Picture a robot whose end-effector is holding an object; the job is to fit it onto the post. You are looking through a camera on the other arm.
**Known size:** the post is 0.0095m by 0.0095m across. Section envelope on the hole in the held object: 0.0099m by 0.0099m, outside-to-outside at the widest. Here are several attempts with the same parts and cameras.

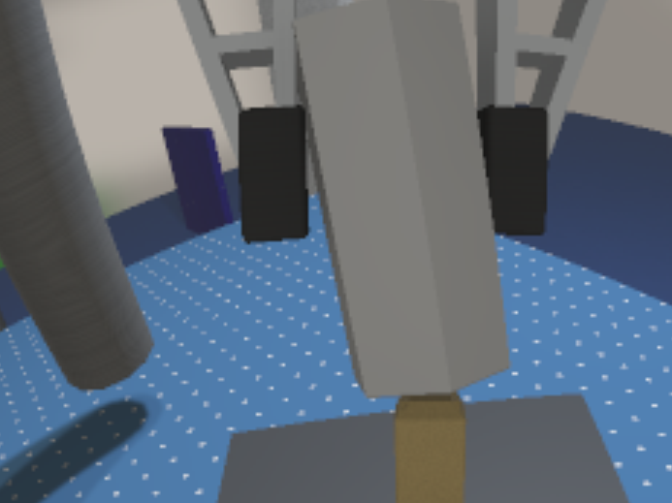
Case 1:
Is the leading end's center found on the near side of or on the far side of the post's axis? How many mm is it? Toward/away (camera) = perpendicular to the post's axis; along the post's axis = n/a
0 mm
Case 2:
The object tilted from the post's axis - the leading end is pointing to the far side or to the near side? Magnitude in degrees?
1° to the far side
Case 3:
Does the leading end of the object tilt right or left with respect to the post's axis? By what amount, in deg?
9° right
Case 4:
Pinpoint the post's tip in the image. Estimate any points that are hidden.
[430, 395]

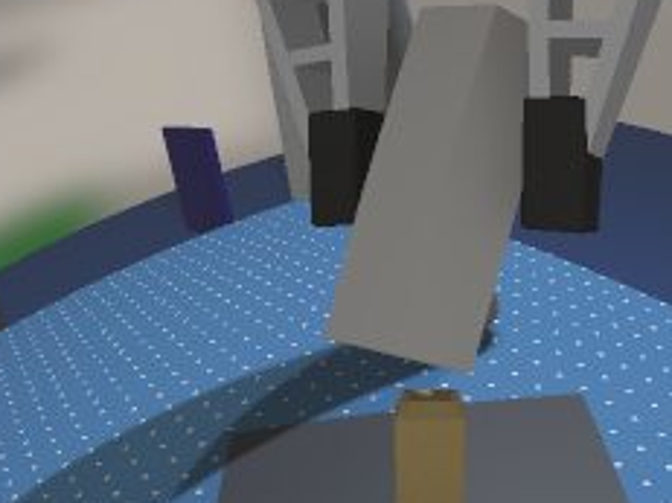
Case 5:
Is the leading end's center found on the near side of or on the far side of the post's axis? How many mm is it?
1 mm to the far side
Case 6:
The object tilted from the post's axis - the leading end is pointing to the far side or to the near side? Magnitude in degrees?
13° to the near side
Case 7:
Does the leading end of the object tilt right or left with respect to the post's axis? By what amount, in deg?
15° left
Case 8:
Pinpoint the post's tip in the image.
[430, 395]

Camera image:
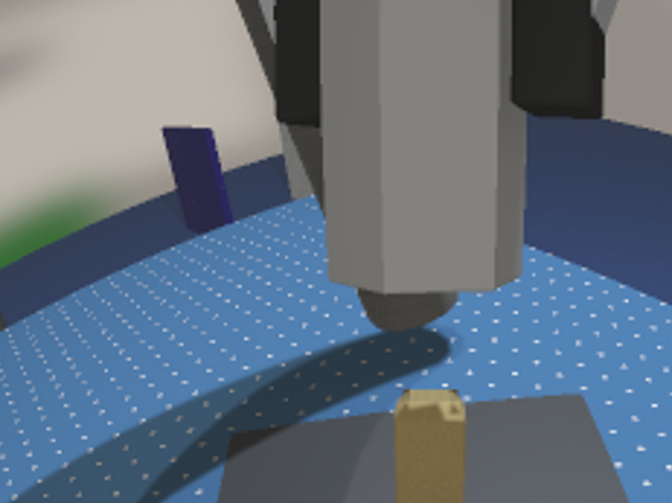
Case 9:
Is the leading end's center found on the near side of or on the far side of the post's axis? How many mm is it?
10 mm to the near side
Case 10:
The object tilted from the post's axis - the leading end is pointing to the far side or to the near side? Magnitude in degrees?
3° to the far side
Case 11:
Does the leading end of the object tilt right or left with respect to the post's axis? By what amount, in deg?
0°
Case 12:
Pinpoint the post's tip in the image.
[430, 395]

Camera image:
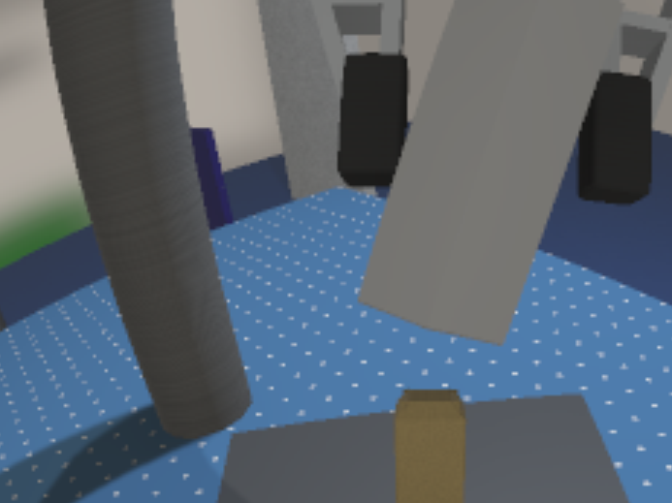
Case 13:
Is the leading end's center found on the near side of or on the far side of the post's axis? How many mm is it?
2 mm to the far side
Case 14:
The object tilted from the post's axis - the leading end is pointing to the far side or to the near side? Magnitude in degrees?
1° to the near side
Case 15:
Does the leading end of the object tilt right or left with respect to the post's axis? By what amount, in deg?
17° left
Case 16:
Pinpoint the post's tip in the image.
[430, 395]

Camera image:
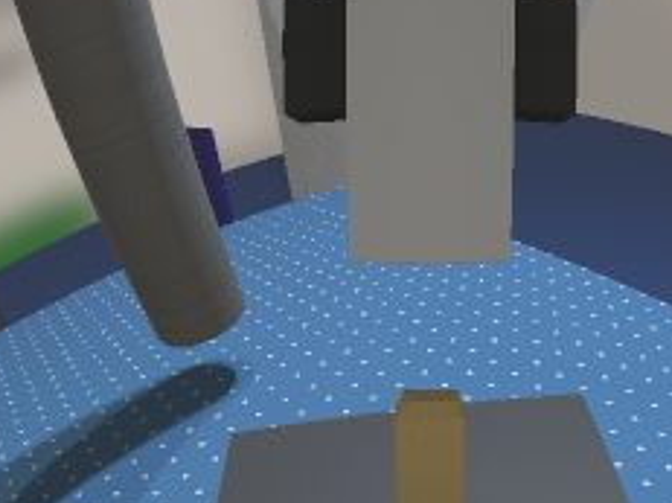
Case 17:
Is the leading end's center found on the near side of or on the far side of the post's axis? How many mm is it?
0 mm
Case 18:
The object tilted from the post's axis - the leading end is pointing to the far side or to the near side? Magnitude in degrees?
0°
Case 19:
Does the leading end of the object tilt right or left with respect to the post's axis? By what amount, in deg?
0°
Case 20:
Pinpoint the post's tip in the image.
[430, 395]
